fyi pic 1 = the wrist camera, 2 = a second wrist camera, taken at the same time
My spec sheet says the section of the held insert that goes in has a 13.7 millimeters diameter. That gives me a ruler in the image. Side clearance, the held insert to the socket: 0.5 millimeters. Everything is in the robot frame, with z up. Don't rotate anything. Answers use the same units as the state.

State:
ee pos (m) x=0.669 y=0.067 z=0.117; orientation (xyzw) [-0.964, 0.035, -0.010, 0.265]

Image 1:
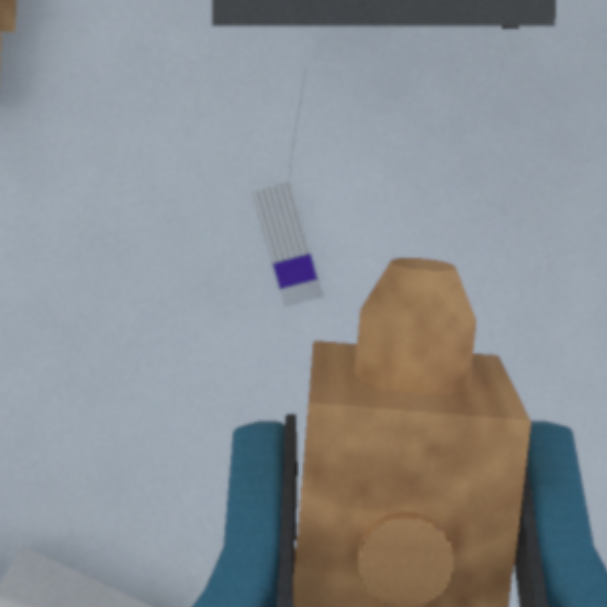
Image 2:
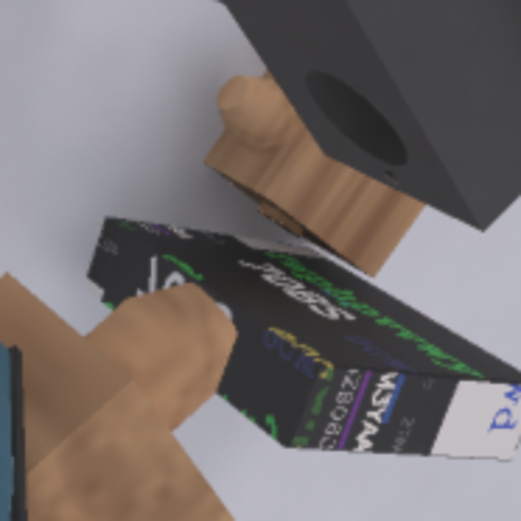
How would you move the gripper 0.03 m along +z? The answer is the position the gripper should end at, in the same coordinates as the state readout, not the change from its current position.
x=0.669 y=0.067 z=0.147
